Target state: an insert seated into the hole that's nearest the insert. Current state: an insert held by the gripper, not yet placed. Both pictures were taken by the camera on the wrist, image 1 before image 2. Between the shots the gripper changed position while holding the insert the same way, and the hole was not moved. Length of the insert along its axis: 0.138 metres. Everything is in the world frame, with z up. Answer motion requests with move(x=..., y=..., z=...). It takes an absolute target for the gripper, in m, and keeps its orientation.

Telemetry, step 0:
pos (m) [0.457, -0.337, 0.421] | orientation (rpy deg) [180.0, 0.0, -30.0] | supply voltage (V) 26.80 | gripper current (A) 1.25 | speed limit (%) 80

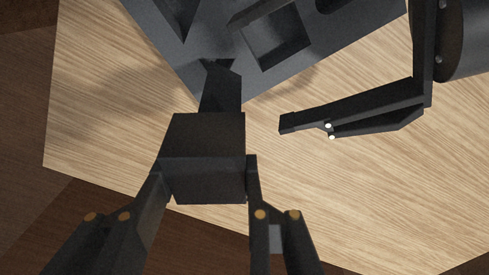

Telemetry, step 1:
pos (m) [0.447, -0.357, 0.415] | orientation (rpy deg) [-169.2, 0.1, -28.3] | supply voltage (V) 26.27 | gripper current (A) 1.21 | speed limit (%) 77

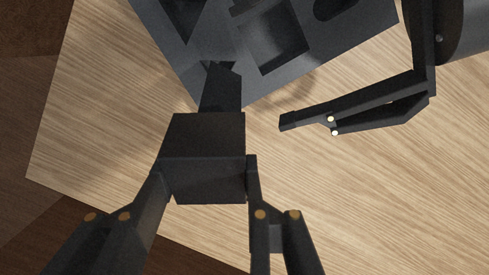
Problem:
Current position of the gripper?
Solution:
[0.447, -0.357, 0.415]
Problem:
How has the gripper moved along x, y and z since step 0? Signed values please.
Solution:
[-0.010, -0.020, -0.006]
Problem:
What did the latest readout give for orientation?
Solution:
[-169.2, 0.1, -28.3]
